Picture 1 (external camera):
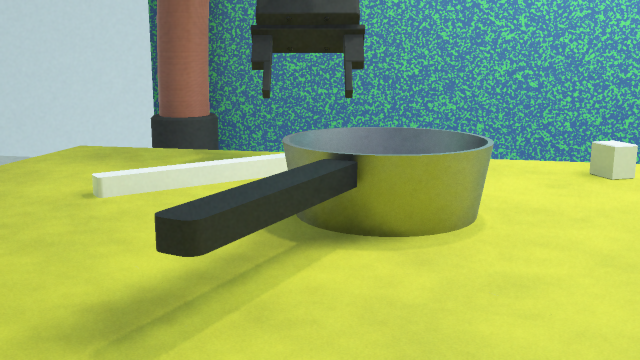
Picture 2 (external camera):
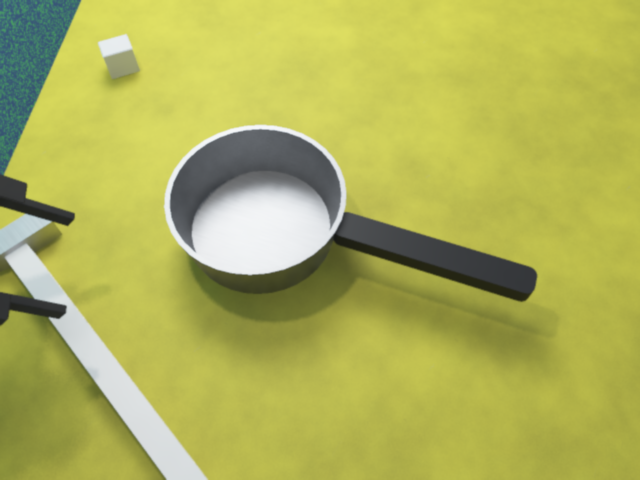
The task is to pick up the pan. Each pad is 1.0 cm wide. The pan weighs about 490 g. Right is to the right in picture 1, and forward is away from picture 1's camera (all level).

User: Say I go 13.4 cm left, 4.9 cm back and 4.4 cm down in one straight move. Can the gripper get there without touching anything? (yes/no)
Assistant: yes
